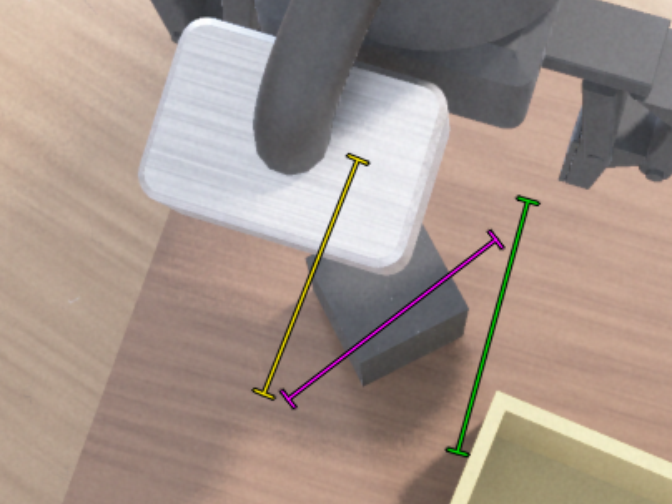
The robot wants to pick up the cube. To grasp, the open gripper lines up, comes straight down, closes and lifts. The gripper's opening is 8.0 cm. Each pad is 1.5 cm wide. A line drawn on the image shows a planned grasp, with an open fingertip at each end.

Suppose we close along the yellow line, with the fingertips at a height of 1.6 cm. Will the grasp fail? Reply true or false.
true
